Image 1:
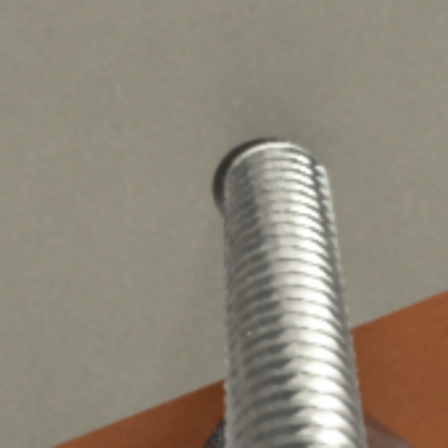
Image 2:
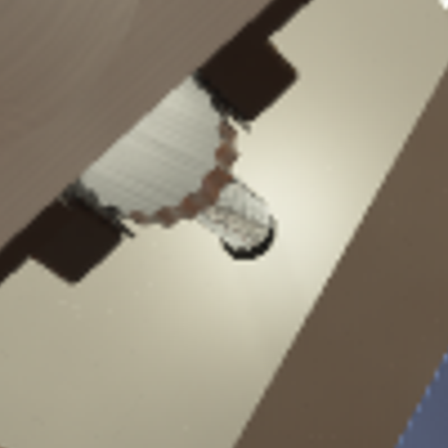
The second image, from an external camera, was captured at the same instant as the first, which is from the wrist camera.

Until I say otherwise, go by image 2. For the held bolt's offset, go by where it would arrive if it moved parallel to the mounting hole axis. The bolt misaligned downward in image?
No

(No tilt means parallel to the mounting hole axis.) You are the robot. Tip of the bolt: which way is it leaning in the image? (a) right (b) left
b

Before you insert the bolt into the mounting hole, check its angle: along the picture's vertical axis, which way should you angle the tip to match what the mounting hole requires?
Down

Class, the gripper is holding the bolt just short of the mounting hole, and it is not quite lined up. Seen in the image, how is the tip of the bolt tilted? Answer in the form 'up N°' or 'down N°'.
up 6°
